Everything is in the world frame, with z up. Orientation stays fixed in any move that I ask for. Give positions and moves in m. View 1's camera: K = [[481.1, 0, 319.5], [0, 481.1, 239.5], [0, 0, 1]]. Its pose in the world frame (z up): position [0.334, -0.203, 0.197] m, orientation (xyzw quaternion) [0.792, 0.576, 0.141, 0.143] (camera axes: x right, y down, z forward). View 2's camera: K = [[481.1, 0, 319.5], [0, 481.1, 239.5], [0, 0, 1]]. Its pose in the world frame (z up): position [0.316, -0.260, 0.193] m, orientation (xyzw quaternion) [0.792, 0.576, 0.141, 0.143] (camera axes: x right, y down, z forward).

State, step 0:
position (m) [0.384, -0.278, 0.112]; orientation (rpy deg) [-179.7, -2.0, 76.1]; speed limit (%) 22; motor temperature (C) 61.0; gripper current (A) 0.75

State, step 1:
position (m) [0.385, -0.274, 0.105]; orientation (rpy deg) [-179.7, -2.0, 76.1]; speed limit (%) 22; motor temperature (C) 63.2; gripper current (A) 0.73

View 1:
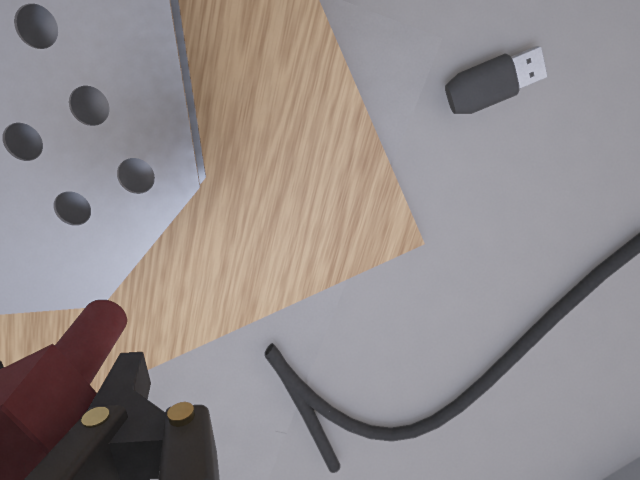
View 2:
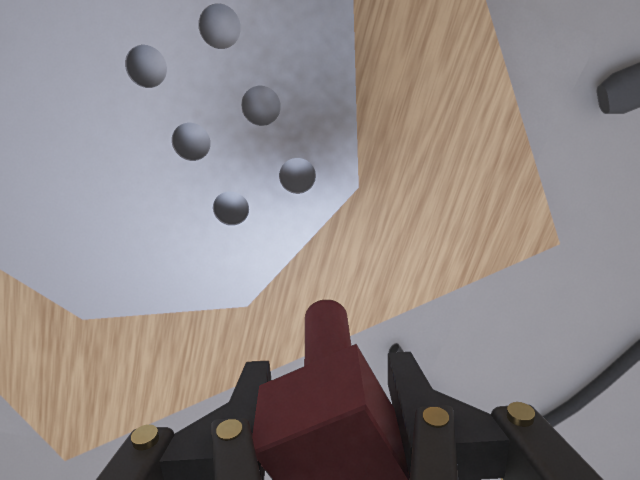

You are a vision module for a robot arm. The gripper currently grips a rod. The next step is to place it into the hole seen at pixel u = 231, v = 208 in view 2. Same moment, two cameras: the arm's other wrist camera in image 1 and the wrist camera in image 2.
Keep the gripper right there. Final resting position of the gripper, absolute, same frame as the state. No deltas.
[0.385, -0.274, 0.105]
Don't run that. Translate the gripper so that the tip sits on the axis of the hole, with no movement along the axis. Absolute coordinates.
[0.366, -0.301, 0.105]
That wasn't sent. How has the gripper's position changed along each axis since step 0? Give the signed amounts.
[0.001, 0.004, -0.007]
